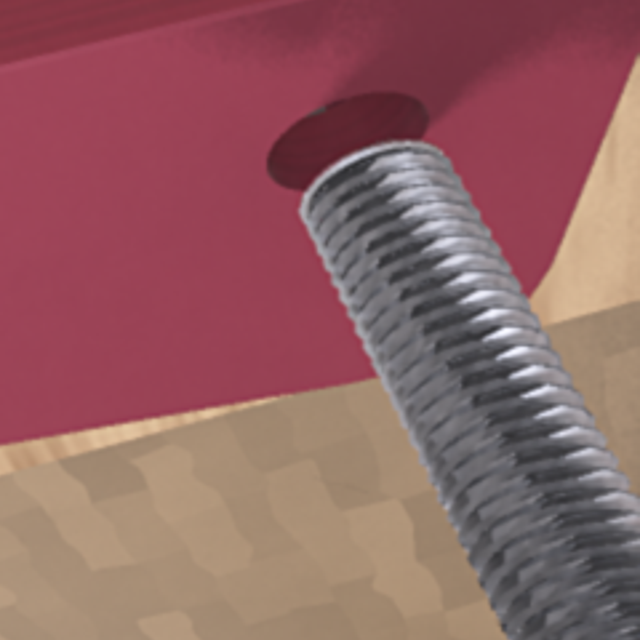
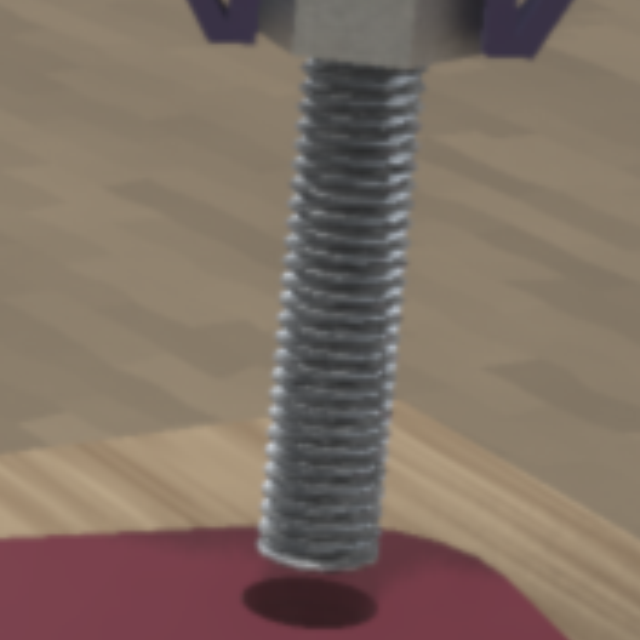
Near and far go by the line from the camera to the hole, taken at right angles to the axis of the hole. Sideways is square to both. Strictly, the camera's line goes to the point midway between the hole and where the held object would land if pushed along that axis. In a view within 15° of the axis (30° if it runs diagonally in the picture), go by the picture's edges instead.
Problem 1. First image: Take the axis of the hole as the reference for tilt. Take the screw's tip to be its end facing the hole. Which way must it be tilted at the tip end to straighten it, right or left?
right
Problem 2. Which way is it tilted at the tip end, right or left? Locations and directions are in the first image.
left
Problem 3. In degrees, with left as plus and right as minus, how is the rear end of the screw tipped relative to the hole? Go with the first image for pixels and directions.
-2°
